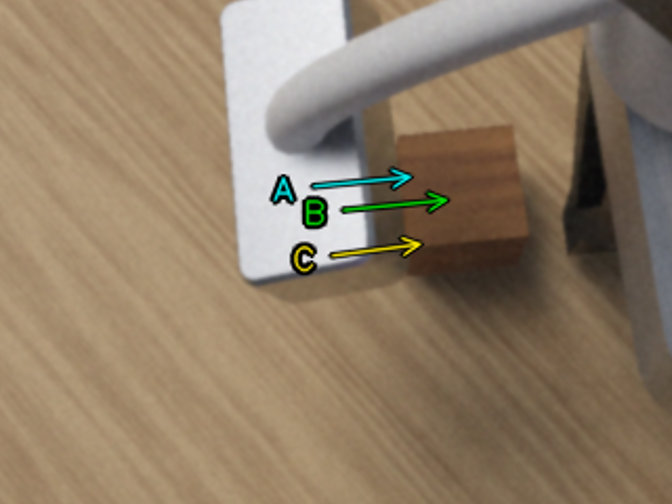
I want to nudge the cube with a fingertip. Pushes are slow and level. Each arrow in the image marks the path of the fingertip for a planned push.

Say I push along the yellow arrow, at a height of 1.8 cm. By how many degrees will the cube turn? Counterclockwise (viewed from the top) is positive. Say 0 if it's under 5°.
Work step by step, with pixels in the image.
The push goes from (332, 255) to (419, 244).
In the image, it goes mostly right.
The center of mass is at (458, 202).
The push's line passes below the center of mass.
Pushing right, below the center of mass, turns it counterclockwise.
Answer: 15
